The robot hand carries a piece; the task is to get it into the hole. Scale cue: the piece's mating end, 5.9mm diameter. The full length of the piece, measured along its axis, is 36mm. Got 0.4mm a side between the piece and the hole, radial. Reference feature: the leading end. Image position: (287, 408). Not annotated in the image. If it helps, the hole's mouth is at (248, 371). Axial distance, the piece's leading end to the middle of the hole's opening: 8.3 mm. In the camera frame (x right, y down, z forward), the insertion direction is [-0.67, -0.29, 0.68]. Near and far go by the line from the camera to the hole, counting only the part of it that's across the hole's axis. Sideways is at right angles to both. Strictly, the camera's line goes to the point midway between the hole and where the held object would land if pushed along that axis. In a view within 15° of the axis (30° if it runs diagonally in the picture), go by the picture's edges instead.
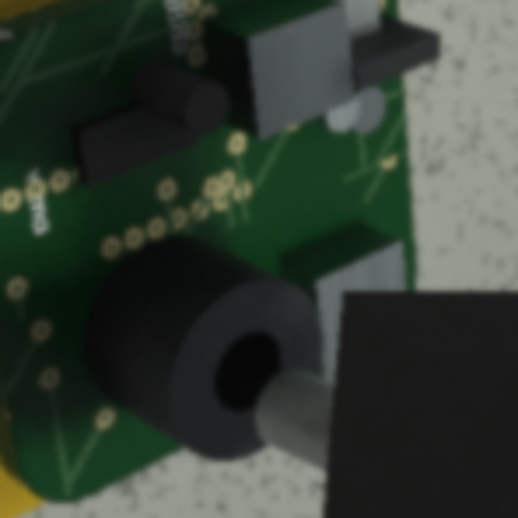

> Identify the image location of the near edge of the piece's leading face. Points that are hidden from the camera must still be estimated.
(262, 394)

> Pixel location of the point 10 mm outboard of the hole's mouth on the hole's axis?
(333, 419)

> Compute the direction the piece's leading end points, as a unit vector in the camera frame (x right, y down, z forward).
[-0.69, -0.22, 0.69]

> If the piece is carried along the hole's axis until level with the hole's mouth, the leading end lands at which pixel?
(218, 368)

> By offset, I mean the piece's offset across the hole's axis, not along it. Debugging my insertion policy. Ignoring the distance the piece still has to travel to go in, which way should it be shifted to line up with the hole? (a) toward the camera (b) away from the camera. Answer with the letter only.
b
